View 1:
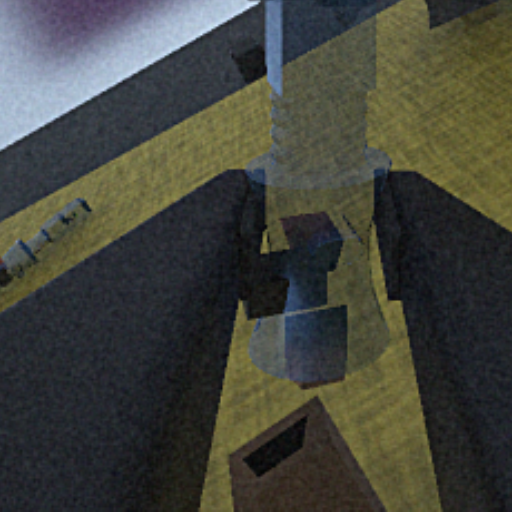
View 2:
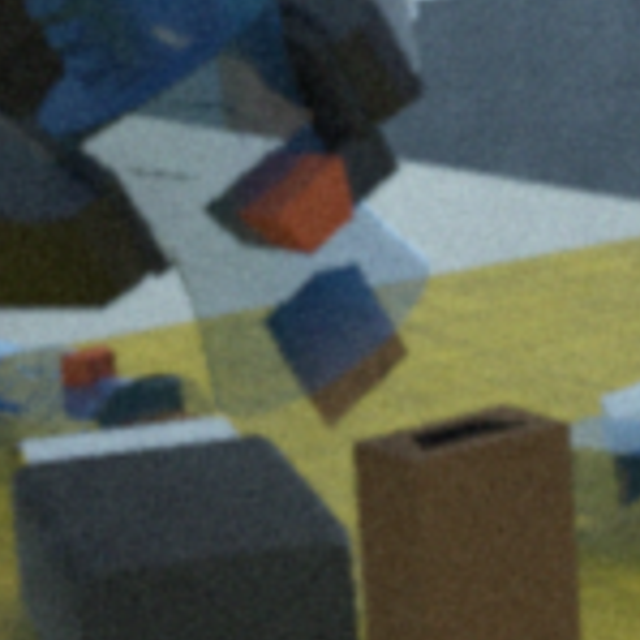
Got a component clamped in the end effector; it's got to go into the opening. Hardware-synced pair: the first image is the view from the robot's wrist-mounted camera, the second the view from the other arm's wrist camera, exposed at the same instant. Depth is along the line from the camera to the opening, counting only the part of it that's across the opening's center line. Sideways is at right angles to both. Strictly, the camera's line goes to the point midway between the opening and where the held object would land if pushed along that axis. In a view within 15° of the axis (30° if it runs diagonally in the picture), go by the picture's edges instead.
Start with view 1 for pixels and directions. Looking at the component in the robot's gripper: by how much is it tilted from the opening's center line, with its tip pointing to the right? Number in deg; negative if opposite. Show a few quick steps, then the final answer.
Tip at (320, 377)
30 mm back along its center line: (319, 156)
If it were straight, that would be at (209, 191)
The difference has a component of 109.3 px to the right
At about 8.22 px/mm, that's 109.3 / 8.22 = 13.3 mm
Its rear end leans asin(13.3 / 30) = 26° that way, so its tip points to the left
So: -26
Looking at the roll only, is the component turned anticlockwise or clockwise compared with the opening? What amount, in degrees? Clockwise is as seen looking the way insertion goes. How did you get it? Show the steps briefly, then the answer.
Across its tip, its midline runs from (289, 384) to (349, 370)
Matched to the opening, that would run from (289, 382) to (350, 371)
So it's rolled about 3° anticlockwise
So: 3 degrees anticlockwise
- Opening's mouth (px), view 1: (278, 449)
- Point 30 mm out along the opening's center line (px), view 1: (162, 265)
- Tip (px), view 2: (357, 390)
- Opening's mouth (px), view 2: (461, 431)
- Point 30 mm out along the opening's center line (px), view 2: (437, 21)
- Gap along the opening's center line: 5.0 mm
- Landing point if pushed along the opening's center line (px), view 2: (361, 458)
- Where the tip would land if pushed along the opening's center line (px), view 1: (337, 406)
